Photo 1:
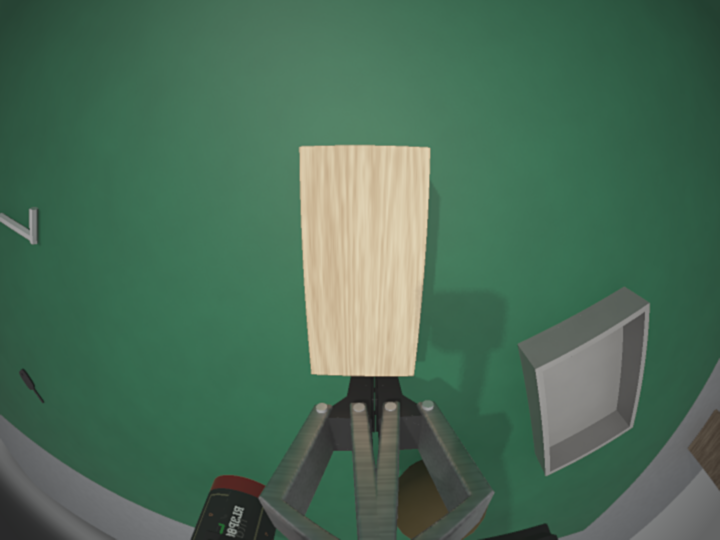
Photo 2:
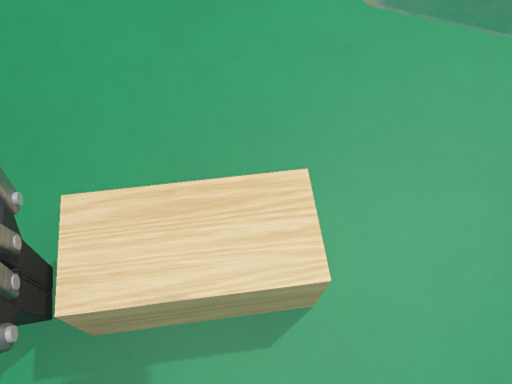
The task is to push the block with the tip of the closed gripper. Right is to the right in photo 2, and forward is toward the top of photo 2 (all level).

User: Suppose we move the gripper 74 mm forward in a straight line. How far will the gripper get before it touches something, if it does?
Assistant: All the way
